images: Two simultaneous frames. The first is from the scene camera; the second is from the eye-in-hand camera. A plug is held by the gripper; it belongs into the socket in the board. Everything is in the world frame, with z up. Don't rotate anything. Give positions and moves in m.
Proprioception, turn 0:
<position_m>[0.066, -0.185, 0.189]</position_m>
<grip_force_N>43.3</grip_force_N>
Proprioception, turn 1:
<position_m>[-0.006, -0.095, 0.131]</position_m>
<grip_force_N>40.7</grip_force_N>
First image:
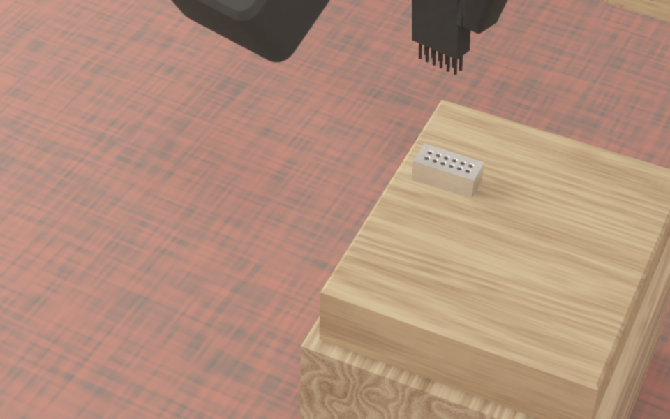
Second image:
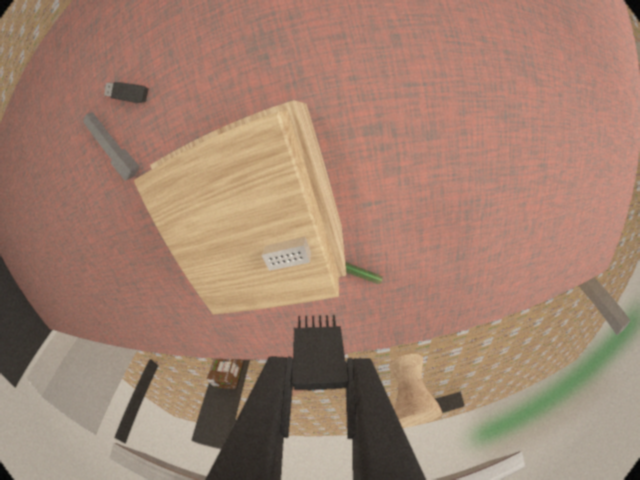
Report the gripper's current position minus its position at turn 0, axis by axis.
[-0.072, 0.090, -0.058]

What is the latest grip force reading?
40.7 N

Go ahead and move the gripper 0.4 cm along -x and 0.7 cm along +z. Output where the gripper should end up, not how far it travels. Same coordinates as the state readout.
[-0.010, -0.095, 0.138]
